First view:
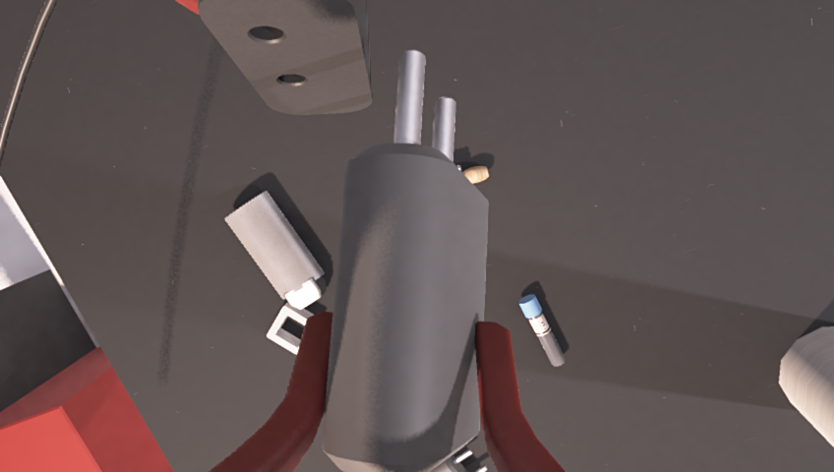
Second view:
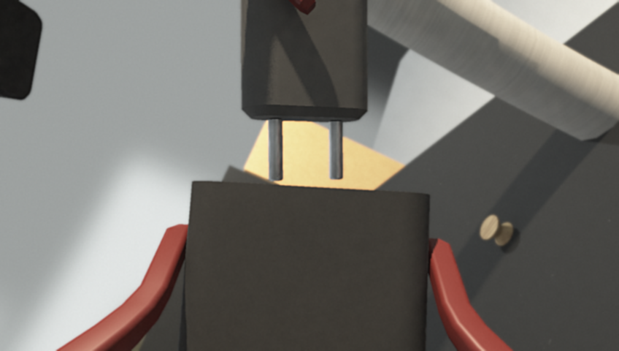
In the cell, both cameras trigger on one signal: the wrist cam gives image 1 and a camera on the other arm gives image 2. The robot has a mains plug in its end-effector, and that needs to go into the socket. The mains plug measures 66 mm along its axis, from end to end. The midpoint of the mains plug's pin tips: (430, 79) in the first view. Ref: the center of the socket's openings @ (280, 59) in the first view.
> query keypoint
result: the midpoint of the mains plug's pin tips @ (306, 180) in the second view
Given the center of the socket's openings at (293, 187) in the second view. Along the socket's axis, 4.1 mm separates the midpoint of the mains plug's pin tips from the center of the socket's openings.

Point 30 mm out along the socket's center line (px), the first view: (287, 226)
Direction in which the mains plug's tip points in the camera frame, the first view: [0.06, -0.99, 0.16]
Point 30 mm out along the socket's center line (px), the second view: (301, 60)
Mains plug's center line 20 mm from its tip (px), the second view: (306, 112)
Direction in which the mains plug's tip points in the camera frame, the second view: [0.01, 1.00, 0.03]
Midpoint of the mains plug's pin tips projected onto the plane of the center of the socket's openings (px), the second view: (306, 194)
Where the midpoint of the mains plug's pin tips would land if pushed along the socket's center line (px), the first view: (428, 58)
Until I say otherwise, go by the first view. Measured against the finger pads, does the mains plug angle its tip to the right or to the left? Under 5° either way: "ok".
ok
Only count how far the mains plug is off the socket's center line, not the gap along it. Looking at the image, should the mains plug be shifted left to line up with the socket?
Yes
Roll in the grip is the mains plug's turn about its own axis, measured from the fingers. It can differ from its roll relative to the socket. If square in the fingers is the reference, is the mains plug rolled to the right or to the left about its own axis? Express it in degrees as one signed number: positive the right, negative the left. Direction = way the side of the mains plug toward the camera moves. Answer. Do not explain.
-21
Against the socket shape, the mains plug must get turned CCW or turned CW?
CW
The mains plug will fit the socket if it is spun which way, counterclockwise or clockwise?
clockwise
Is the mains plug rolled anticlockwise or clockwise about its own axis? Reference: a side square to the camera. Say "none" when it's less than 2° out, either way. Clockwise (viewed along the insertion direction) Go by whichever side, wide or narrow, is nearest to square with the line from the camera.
Anticlockwise
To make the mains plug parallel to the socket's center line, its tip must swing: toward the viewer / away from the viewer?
Toward
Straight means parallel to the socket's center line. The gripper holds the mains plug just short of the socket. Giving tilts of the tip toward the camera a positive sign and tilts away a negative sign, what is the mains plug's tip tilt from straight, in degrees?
-3°
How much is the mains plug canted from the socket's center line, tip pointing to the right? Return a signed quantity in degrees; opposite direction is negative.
7
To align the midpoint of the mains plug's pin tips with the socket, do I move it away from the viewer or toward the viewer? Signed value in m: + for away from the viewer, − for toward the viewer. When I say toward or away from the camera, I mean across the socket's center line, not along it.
-0.001
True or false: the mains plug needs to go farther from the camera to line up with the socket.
False
